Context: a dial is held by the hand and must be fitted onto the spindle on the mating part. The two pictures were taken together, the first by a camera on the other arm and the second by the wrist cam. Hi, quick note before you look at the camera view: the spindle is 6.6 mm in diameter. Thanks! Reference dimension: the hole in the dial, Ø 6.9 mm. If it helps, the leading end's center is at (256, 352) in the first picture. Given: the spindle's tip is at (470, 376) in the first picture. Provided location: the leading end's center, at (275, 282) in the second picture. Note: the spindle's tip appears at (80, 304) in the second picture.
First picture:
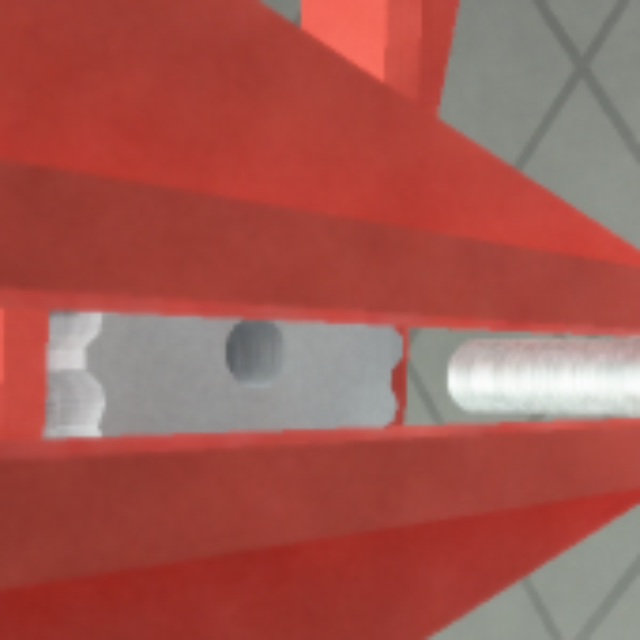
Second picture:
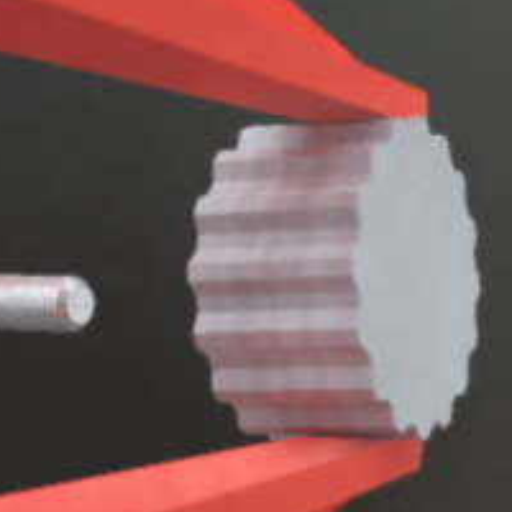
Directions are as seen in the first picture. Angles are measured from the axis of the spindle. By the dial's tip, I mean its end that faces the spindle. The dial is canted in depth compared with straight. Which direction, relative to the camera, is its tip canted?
Away from the camera
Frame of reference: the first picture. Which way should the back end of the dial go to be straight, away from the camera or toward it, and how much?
Away from the camera, 3 degrees.
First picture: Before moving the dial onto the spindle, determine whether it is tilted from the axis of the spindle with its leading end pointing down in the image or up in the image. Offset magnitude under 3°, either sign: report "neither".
neither
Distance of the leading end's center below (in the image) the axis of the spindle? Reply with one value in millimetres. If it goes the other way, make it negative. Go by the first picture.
-2.2
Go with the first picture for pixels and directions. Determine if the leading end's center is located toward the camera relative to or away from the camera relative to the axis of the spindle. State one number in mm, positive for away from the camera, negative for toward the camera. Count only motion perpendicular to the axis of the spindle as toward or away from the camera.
-3.3
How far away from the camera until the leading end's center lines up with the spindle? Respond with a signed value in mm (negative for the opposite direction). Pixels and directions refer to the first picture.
3.3
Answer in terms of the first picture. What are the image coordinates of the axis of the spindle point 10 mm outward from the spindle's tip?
(399, 376)
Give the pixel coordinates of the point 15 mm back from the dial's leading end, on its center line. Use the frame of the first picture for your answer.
(159, 356)
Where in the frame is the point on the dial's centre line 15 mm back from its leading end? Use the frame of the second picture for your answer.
(398, 277)
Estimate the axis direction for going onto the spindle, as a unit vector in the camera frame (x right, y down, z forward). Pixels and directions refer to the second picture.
[-0.96, -0.02, 0.27]
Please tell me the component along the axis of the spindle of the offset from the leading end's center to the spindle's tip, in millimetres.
27.3 mm
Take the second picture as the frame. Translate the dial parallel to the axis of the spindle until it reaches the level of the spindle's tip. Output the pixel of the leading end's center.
(69, 277)
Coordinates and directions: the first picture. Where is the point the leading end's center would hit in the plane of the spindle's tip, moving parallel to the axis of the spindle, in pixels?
(440, 351)
